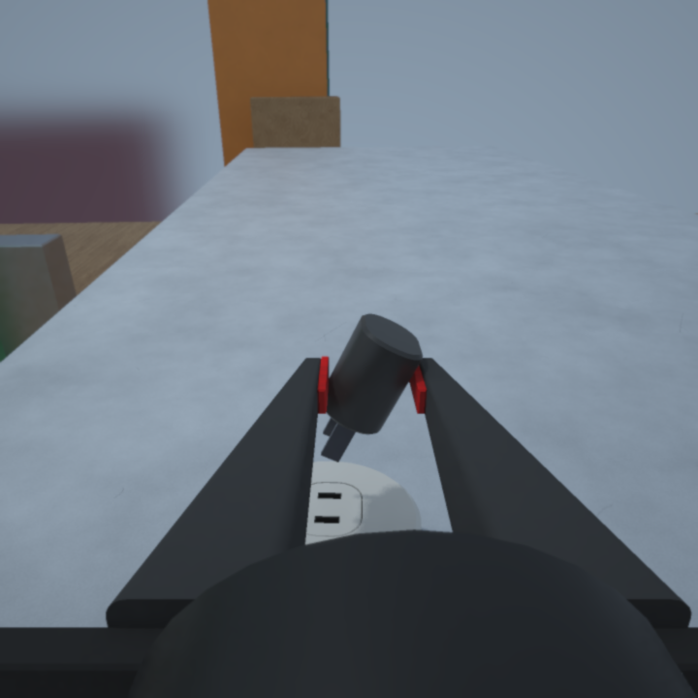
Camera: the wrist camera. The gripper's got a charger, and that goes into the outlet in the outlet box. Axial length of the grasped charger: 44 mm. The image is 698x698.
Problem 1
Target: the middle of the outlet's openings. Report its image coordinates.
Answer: (328, 507)

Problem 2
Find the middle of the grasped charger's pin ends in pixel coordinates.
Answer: (330, 447)

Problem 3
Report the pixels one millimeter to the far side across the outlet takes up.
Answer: 1.9

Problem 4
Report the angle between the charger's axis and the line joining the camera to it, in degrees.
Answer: 60

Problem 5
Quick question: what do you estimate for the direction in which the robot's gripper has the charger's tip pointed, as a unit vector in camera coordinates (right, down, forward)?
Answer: [-0.44, 0.83, 0.34]

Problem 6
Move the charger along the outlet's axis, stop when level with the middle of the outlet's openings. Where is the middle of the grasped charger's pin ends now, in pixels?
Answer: (330, 505)

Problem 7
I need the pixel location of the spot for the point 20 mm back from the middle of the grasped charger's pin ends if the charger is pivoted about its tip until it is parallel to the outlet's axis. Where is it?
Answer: (329, 392)

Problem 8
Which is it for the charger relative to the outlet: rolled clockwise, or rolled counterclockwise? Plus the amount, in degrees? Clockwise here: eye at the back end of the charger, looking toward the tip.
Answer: 2° counterclockwise

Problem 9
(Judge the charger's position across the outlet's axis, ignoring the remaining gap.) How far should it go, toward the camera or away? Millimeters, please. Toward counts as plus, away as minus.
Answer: +0.8 mm

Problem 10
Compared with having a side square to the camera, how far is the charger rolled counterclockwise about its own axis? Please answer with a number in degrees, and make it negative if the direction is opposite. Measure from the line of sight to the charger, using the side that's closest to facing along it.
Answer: +14

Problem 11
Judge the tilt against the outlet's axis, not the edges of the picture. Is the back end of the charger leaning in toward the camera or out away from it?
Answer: toward

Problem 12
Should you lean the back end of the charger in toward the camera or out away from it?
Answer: away

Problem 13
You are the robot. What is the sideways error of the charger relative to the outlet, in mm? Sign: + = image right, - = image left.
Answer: +0.9 mm

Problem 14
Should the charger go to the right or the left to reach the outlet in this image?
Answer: The left

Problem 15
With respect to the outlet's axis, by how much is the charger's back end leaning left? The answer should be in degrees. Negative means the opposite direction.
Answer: -26

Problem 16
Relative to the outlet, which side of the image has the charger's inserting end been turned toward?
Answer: Left
